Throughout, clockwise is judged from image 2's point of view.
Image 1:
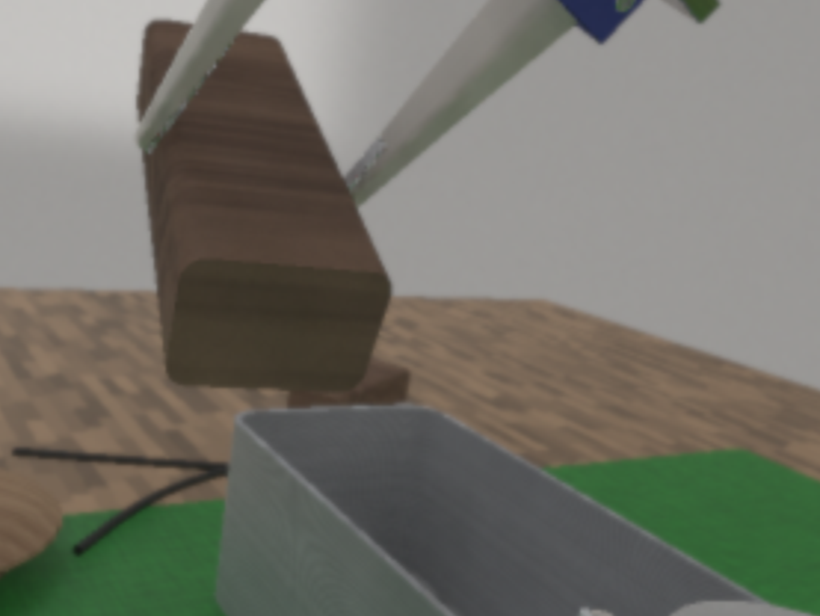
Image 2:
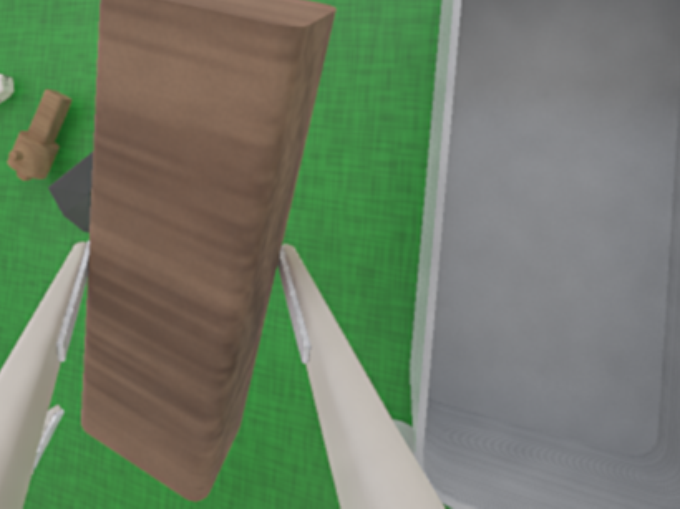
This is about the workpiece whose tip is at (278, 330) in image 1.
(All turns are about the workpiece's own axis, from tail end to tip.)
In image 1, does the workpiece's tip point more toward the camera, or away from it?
Toward
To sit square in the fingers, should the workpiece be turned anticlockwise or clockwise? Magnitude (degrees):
Anticlockwise, 28.4°
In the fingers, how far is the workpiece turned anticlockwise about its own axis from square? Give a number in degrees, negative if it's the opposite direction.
-28.4
